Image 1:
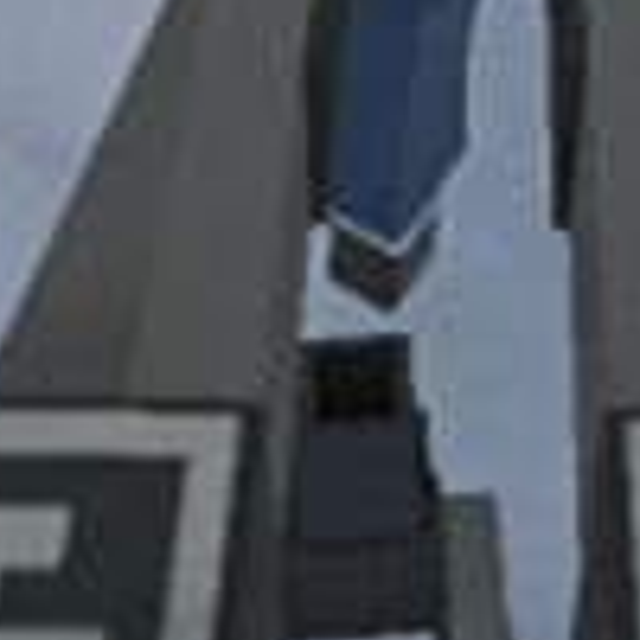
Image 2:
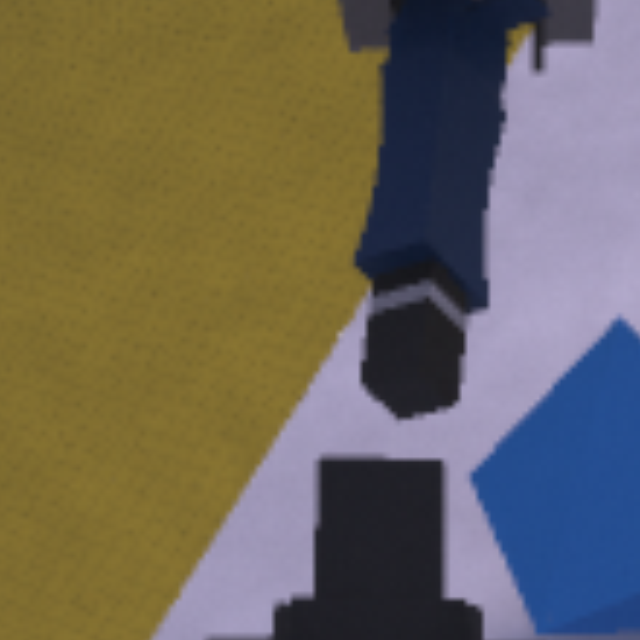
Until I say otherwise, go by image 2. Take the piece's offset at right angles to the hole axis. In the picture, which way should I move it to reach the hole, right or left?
left
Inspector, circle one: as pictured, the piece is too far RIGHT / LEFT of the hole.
Right
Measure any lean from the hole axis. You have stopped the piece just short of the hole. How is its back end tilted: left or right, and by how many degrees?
Right, 5°
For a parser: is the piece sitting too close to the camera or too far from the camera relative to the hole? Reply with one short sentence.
It is too far from the camera.
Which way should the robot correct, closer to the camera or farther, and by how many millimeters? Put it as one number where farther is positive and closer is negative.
-2.5 mm
